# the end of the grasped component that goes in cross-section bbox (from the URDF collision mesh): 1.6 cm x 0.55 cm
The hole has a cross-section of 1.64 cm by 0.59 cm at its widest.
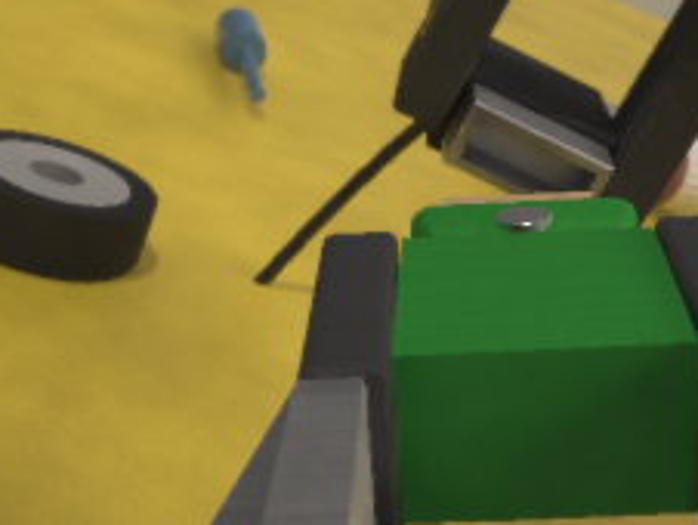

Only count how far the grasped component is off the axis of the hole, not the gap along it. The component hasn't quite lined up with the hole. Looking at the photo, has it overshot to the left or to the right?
It has overshot to the left.

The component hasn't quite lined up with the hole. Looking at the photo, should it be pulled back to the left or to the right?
It should be pulled back to the right.

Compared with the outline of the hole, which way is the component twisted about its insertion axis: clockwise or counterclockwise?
It's twisted counterclockwise.

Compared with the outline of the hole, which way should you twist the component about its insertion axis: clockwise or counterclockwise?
Twist it clockwise.

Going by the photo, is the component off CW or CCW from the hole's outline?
It's off 30° CCW.

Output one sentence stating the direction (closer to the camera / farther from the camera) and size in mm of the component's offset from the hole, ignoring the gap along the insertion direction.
The component is 2.0 mm closer to the camera.

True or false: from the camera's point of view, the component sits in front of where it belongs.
True

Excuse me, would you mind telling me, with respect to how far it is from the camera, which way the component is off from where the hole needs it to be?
Too near the camera
